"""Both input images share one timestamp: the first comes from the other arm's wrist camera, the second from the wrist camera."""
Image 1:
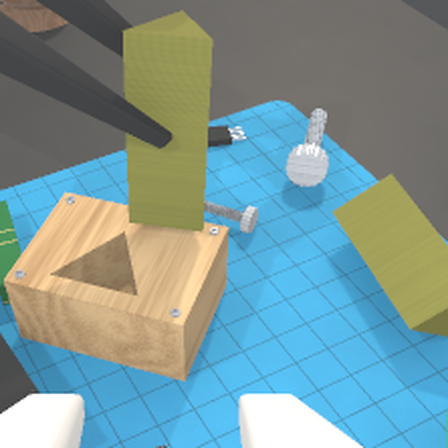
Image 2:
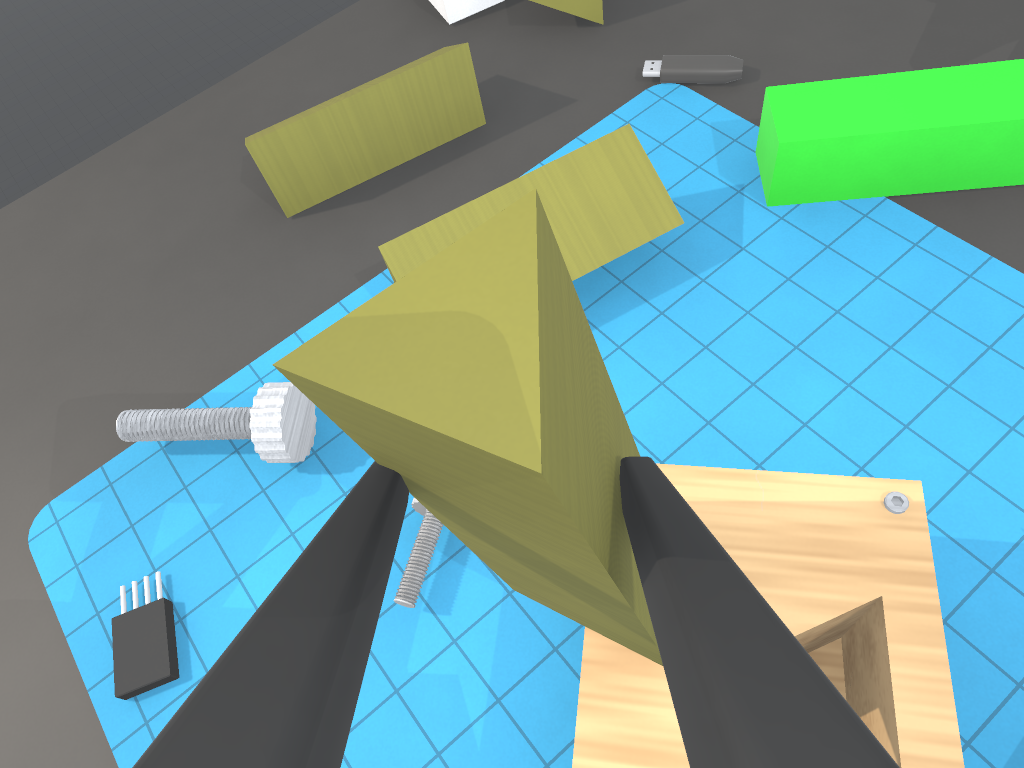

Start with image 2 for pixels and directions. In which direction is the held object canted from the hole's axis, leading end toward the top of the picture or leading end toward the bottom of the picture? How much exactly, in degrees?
Down, 1°

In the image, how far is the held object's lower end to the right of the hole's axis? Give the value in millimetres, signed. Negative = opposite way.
-35

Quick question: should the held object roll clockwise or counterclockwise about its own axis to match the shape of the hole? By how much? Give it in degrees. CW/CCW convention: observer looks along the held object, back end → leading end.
Clockwise, 8°

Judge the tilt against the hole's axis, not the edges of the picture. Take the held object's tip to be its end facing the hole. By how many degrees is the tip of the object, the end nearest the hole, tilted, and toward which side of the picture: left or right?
9° to the right

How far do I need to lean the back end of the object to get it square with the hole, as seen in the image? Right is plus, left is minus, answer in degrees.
9°

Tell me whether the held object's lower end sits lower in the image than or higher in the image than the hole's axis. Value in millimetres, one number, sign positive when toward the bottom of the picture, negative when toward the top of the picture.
-24

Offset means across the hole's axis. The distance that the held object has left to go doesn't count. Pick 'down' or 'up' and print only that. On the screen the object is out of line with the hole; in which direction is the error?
up

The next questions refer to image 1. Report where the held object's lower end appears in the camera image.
[170, 215]

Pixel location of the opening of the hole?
[104, 266]

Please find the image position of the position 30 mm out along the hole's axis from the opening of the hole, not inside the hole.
[96, 215]

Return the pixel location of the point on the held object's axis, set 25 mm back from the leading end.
[170, 168]

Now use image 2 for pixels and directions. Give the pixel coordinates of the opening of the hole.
[820, 708]

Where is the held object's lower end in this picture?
[611, 580]

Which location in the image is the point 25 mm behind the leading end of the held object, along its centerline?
[582, 537]

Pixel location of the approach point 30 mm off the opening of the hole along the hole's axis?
[861, 678]

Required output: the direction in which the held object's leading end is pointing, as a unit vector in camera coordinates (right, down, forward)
[0.31, 0.51, 0.80]

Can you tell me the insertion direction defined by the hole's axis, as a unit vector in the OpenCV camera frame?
[0.15, 0.52, 0.84]

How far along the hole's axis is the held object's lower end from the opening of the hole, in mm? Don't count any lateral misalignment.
3 mm

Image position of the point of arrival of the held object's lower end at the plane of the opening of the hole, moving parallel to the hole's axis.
[612, 585]

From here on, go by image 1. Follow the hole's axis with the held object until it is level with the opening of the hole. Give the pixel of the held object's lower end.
[170, 221]
